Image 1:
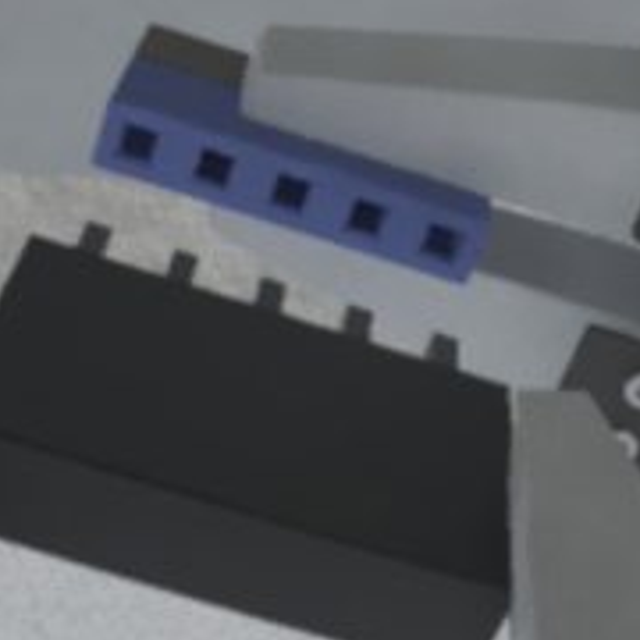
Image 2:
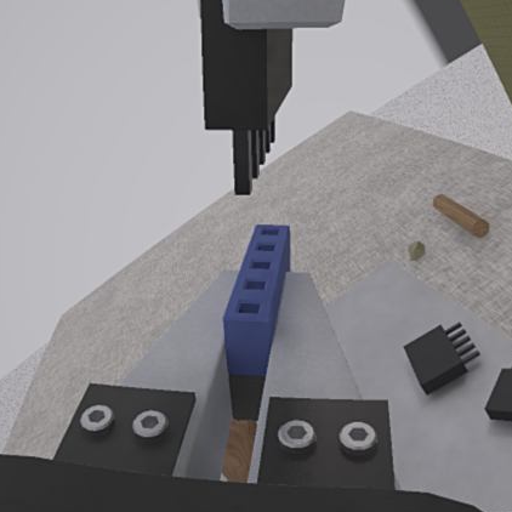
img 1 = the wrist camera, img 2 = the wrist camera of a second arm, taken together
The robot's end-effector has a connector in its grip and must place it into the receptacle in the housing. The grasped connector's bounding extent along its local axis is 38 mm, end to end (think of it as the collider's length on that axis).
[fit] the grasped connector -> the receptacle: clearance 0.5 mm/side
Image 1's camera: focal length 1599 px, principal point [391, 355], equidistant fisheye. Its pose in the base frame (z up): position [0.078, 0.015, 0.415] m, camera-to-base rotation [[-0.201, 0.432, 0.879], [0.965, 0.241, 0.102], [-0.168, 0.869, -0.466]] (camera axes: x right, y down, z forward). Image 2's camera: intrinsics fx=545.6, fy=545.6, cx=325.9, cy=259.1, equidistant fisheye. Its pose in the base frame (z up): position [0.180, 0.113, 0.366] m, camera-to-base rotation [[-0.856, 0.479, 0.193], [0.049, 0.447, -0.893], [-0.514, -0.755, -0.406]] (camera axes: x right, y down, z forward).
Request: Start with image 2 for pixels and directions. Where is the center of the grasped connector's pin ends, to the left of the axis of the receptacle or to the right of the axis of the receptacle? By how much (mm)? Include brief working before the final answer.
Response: Leading end at [258, 163], receptacle at [261, 263]
Gap along the axis ≈ 20.4 mm
Pushed straight in, it lands at [261, 263]
Its miss has a component of 0.0 px left
Scale that way ≈ 5.09 px/mm
Offset = 0.0 / 5.09 = 0.0 mm
Answer: 0.0 mm
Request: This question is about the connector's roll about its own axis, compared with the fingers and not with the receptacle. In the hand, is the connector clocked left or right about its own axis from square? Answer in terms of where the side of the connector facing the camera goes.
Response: left
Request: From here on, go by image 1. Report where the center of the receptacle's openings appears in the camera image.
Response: [290, 193]
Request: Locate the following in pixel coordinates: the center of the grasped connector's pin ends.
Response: [270, 290]
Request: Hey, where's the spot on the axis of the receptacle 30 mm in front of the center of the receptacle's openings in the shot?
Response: [257, 345]
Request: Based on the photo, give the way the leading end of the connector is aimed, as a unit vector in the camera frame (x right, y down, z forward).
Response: [0.04, -0.51, 0.86]
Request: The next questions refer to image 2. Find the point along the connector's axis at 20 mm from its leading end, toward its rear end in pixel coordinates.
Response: [256, 52]
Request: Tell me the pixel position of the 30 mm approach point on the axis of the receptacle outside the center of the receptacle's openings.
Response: [257, 111]
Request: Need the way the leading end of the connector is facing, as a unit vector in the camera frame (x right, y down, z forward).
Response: [-0.02, 0.89, 0.45]
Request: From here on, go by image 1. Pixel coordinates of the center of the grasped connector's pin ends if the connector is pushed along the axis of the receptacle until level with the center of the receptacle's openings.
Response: [291, 193]
